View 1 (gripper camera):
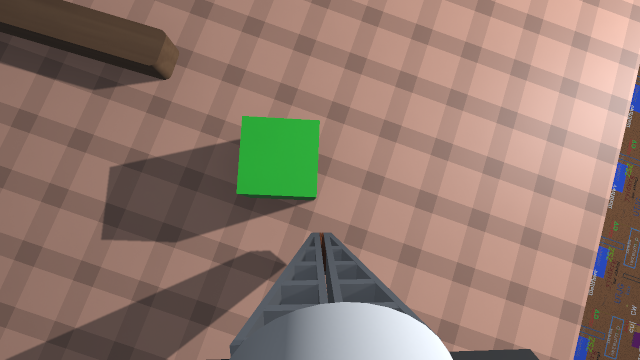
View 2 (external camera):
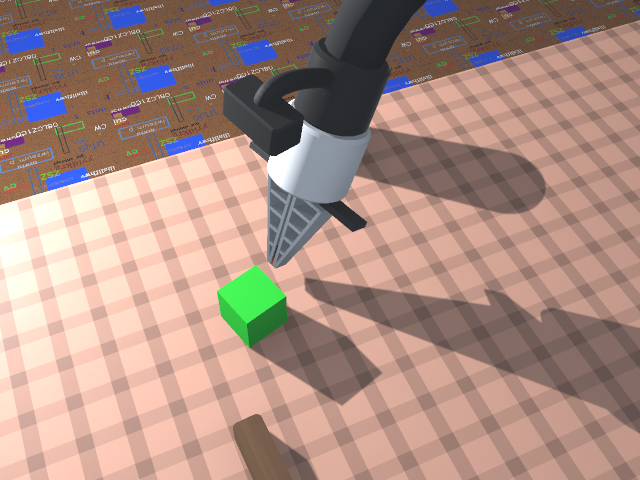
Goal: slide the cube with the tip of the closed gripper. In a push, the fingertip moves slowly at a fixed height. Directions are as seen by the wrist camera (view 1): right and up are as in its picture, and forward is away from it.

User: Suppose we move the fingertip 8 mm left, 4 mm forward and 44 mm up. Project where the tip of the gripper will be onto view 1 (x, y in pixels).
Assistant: (307, 165)

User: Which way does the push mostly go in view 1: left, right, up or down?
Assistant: up

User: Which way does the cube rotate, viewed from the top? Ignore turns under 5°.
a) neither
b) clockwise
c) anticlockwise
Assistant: c

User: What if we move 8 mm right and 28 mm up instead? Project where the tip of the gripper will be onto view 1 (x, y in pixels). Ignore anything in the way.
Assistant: (336, 192)

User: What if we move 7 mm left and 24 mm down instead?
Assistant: (309, 284)
